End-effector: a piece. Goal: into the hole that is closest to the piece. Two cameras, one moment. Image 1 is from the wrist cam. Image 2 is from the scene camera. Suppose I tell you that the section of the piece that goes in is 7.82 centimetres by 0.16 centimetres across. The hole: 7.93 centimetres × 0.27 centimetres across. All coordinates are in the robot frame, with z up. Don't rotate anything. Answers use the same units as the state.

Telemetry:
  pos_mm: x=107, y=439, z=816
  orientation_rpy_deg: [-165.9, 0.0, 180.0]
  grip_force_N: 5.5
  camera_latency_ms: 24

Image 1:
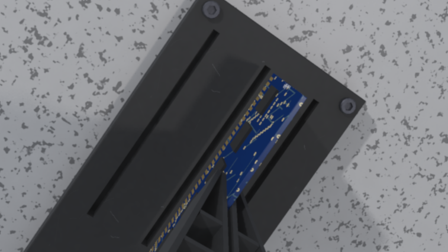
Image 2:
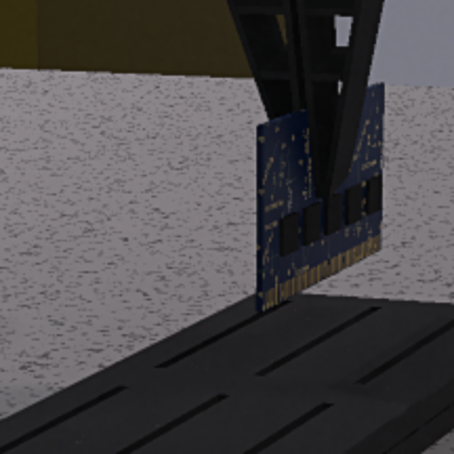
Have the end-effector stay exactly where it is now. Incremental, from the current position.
x=0, y=0, z=0
